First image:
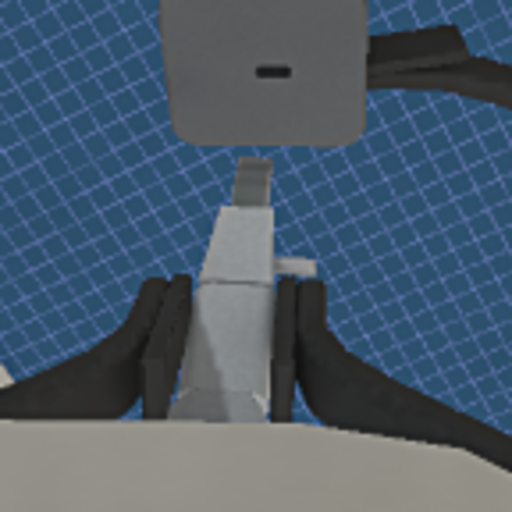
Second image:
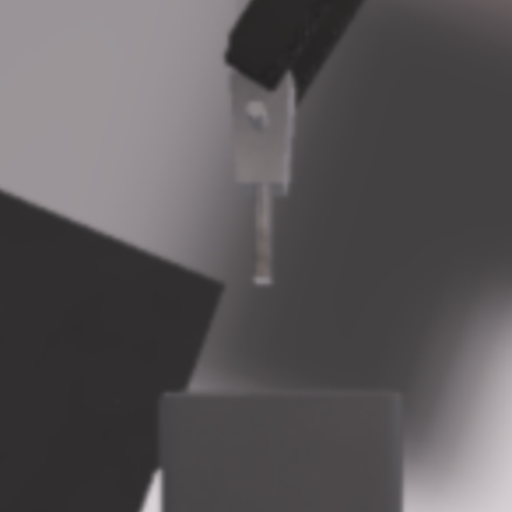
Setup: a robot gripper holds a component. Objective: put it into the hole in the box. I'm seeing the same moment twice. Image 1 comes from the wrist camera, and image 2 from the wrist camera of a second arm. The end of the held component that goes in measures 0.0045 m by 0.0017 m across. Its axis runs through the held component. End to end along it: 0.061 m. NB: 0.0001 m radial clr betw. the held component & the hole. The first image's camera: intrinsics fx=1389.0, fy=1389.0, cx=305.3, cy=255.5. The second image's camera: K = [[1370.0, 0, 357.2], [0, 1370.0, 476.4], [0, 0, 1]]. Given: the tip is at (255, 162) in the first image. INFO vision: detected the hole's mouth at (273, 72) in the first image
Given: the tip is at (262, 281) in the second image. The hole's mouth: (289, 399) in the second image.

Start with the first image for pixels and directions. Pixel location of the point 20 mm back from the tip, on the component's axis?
(239, 283)
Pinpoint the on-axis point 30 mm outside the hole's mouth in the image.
(260, 243)
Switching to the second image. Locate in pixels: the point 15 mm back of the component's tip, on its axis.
(262, 149)
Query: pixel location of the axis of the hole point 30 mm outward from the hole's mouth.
(288, 130)
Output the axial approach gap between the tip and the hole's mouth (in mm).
13.4
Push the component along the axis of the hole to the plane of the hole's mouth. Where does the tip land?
(263, 400)
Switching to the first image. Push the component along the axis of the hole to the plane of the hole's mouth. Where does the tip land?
(261, 90)
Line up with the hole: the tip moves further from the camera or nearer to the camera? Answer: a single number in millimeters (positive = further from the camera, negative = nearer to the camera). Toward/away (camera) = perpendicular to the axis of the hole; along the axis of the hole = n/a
-3.2
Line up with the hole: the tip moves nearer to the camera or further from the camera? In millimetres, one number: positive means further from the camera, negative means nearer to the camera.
-3.2
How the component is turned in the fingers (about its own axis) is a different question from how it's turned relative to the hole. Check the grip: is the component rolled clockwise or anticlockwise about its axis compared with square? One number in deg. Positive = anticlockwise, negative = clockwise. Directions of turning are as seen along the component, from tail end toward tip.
0
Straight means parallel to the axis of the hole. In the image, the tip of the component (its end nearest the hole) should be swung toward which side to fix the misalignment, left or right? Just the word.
left
